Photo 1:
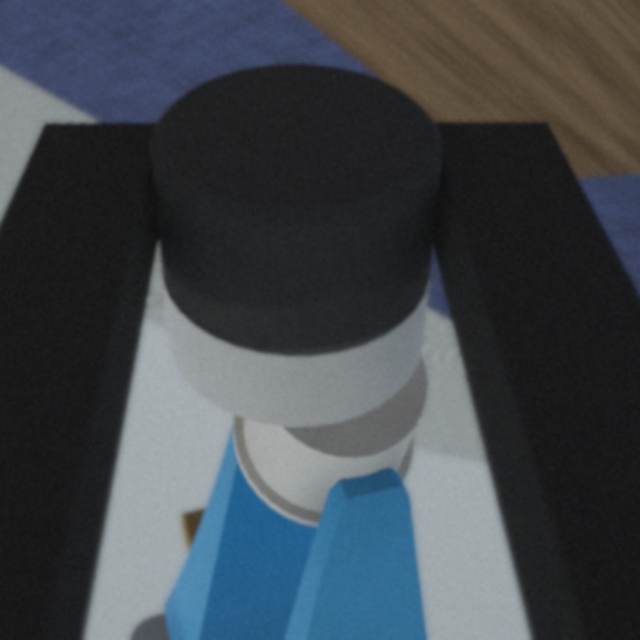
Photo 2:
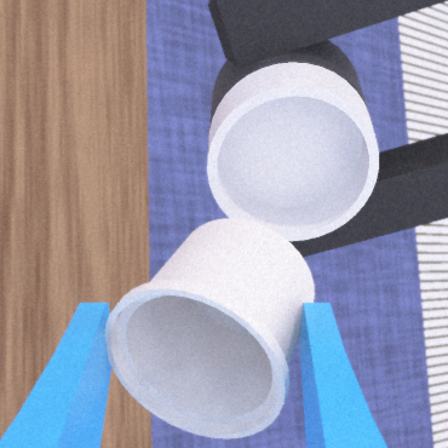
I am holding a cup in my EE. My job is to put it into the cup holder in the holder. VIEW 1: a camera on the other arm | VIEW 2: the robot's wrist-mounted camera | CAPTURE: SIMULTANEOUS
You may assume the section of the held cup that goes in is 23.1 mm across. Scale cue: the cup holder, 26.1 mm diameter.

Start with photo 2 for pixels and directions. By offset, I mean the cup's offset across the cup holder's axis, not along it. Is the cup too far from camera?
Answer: Yes

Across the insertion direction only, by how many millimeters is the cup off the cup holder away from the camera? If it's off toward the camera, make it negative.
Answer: +9.2 mm

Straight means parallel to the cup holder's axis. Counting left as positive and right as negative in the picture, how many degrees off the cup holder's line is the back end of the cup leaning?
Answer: 20°

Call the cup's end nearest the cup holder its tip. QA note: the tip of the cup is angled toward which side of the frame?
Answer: Right
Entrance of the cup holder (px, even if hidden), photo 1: (294, 323)
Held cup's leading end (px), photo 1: (343, 370)
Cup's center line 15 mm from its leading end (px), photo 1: (328, 413)
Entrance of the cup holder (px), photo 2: (292, 169)
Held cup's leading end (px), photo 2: (245, 280)
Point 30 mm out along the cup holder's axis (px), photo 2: (303, 272)
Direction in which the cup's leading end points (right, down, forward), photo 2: [0.35, -0.62, 0.70]
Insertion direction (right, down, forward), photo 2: [0.00, -0.66, 0.75]
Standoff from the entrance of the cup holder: 18.9 mm
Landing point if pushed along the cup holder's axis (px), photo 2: (245, 218)
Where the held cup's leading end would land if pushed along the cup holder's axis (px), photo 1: (347, 262)

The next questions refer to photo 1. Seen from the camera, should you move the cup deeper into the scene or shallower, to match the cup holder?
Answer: Shallower

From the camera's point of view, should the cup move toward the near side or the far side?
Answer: Toward the near side.
